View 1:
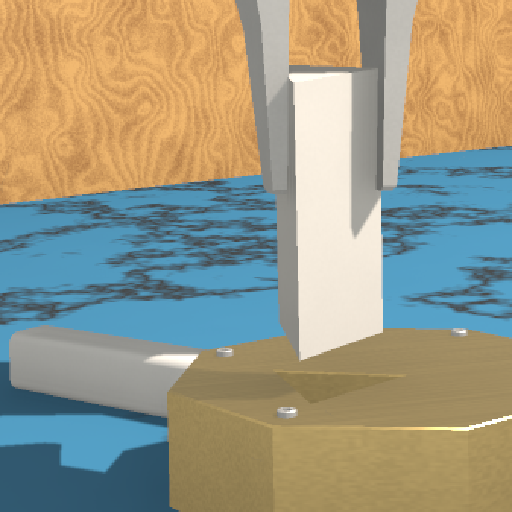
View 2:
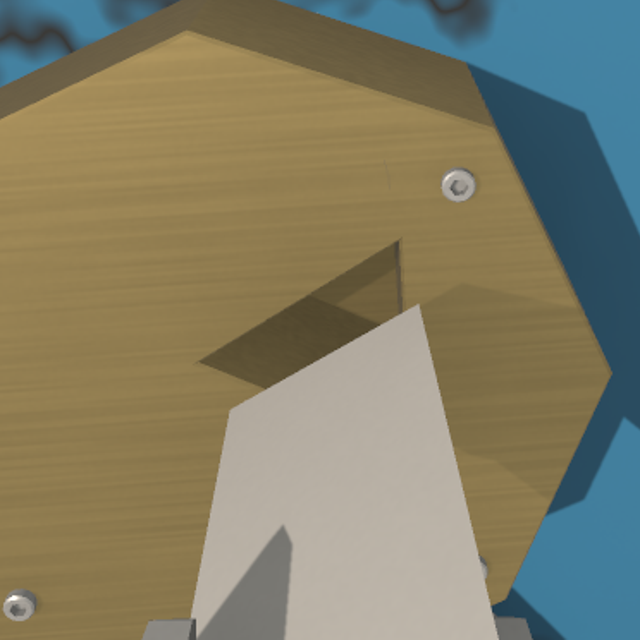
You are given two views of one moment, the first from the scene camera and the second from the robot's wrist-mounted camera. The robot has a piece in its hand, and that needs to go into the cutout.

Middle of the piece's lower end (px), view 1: [320, 337]
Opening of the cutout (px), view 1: [330, 382]
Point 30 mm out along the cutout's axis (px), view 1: [327, 243]
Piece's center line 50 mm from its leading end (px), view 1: [316, 109]
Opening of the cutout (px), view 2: [336, 354]
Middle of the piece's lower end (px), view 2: [354, 407]
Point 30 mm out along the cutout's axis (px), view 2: [331, 578]
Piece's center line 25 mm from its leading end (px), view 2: [365, 589]
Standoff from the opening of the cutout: 10 mm
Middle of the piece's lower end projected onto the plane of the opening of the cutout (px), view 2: [354, 348]
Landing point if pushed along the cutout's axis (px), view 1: [321, 383]

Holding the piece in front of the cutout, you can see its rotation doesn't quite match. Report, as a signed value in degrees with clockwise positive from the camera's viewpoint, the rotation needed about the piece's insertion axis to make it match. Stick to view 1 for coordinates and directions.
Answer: -5 degrees

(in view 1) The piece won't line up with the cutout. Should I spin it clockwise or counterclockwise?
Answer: Spin it 5° counterclockwise.

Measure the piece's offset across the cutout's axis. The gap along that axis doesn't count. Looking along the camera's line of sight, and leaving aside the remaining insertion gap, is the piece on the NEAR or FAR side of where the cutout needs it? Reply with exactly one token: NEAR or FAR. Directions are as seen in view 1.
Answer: NEAR

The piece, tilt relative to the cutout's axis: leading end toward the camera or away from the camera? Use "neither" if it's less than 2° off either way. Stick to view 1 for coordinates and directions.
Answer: Away

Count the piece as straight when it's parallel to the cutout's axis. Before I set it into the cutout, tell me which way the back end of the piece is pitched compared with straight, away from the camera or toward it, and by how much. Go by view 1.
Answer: Toward the camera by 8°
